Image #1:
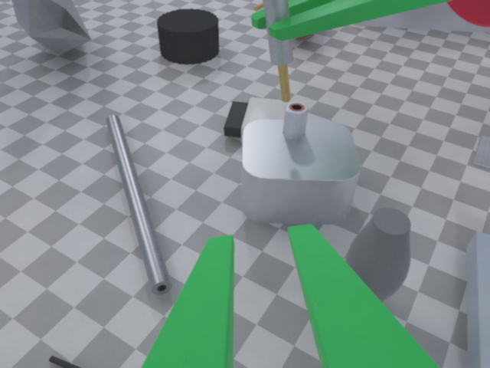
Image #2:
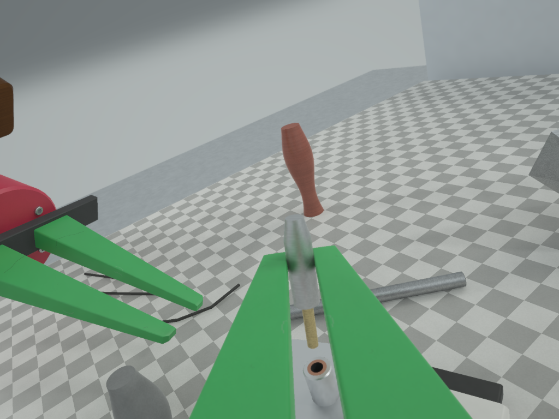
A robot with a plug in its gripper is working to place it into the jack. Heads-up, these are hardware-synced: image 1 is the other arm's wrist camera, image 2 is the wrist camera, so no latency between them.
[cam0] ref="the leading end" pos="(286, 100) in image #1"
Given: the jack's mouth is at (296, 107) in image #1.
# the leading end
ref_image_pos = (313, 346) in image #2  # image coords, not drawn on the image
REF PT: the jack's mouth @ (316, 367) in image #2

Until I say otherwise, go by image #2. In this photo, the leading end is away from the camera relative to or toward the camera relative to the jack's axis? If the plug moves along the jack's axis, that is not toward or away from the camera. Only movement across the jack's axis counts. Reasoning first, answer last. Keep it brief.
Image #2: leading end at (313, 346), jack at (316, 367)
Image #1: leading end at (286, 100), jack at (296, 107)
Let g be the gap along the axis, d the offset away from image #2's camera, and s the offset to the right in image #2
s ≈ 1.1 mm
In image #2 it looks 6.9 mm out along the axis: 0.69 g + 0.72 d = 6.9
In image #1 it looks 2.3 mm out along the axis: 0.85 g - 0.35 d + 0.39 s = 2.3
Solving: g = 4.4 mm, d = 5.4 mm
Answer: Away

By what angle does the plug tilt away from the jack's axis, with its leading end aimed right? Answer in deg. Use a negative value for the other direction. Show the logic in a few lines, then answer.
Leading end at (313, 346)
30 mm back along its center line: (302, 270)
If it were straight, that would be at (291, 279)
The difference has a component of 13.3 px right
At about 3.05 px/mm, that's 13.3 / 3.05 = 4.4 mm
Its upper end leans asin(4.4 / 30) = 8° that way, so its leading end points left
Answer: -8

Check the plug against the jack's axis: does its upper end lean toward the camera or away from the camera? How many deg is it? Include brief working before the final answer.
If it were straight, the plug would be seen about 46° from end-on
It's seen about 53° from end-on
Its upper end leans 53 - 46 = 7° away from the camera, so its leading end points toward the camera
Answer: 7 deg away
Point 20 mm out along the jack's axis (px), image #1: (301, 64)
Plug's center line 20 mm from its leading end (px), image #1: (281, 56)
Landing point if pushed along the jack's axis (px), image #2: (316, 355)
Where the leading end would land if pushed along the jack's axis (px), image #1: (285, 109)
